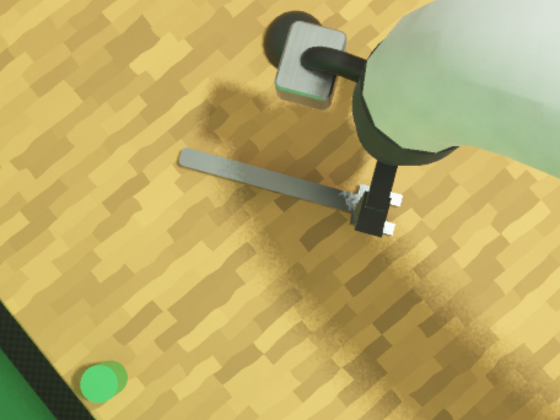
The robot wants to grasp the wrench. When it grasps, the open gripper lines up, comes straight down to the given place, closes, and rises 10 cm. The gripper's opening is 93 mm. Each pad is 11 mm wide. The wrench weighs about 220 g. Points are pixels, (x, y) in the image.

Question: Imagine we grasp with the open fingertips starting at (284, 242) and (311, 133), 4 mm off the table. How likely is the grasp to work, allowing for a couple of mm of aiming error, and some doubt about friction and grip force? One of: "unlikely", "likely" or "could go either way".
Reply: likely
